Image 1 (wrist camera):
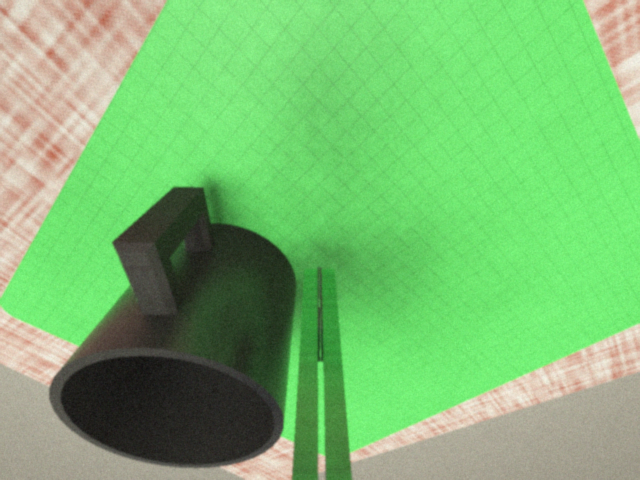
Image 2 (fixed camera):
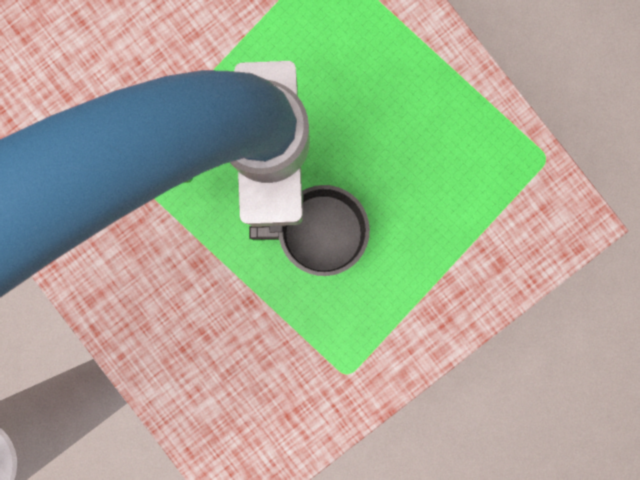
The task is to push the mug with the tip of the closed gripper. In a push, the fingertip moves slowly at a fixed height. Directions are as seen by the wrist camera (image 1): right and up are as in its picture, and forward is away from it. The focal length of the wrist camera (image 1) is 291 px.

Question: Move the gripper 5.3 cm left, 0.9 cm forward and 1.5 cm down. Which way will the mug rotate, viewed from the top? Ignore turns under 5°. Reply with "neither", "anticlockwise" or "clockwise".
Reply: anticlockwise

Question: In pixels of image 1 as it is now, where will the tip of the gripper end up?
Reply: (195, 316)

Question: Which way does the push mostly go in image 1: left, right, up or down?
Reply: left

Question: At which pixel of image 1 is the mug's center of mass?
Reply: (208, 317)

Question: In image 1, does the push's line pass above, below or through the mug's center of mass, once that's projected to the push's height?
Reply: Above it
